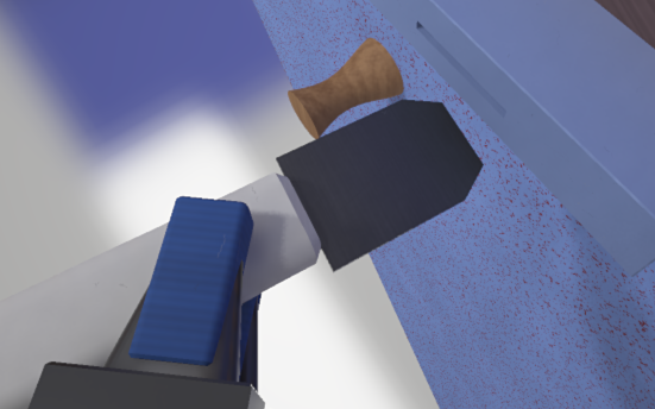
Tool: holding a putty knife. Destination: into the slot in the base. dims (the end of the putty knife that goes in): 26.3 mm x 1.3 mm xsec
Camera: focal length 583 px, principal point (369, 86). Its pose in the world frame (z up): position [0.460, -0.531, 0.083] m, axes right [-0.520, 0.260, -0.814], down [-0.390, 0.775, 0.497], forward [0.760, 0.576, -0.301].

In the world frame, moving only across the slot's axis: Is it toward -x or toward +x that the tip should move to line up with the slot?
-x

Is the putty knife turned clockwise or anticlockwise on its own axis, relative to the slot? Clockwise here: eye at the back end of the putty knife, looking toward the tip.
clockwise

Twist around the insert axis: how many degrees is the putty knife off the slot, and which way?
7°, clockwise

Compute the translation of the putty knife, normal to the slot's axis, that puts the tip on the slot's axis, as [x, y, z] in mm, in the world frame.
[-1.5, -18.1, 0.0]

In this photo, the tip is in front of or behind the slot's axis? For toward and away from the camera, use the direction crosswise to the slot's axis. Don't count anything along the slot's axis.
behind

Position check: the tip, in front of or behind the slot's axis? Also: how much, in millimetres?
behind, 13.5 mm

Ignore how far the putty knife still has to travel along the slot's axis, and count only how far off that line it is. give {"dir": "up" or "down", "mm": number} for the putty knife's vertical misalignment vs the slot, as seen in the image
{"dir": "down", "mm": 12.1}

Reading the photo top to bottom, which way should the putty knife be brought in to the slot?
Toward the top

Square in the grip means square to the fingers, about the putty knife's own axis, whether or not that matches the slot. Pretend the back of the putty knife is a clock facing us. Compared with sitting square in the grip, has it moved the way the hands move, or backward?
It has moved the way the hands move, 7°.

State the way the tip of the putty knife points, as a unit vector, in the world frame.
[-0.06, 0.11, -0.99]

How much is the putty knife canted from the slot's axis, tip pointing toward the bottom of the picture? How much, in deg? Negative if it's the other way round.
7

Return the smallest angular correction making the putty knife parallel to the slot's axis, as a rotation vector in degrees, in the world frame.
[-6, -4, 0]

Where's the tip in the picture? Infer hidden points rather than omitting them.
(462, 133)

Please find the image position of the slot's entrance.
(458, 67)

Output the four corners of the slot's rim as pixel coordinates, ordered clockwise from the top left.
(417, 20), (506, 111), (503, 118), (416, 28)

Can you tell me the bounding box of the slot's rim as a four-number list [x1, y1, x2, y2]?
[416, 20, 506, 118]

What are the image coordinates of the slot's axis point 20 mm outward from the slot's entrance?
(379, 117)

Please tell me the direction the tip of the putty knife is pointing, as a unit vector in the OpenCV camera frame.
[0.87, -0.39, 0.31]

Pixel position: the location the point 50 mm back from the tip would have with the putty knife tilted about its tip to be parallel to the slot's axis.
(268, 264)

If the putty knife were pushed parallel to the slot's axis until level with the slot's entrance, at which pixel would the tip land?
(468, 128)
